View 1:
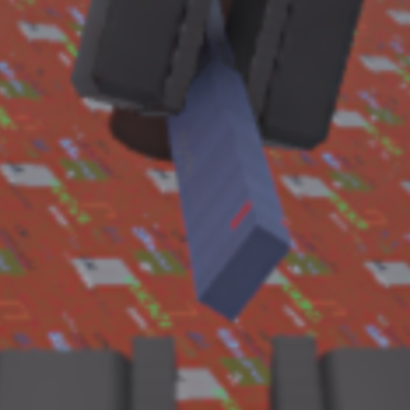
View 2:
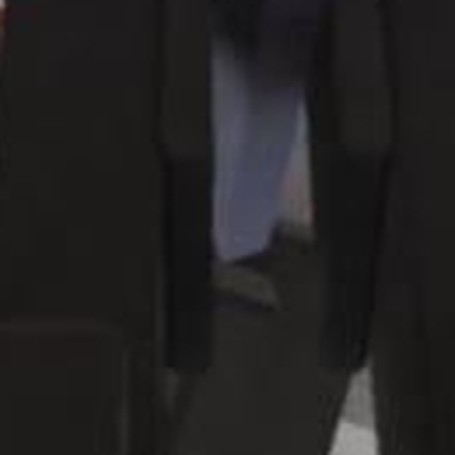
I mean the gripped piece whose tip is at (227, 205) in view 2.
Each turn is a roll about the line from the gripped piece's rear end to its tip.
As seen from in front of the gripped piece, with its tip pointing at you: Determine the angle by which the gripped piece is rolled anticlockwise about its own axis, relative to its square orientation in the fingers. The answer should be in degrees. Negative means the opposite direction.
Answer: -18
